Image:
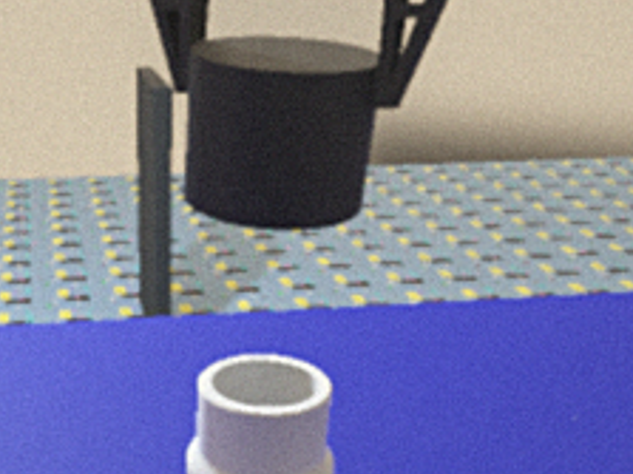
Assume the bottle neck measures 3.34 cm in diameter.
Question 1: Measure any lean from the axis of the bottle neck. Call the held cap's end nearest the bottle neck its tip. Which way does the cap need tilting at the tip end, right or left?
Right

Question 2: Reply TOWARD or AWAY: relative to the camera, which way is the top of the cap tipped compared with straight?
TOWARD
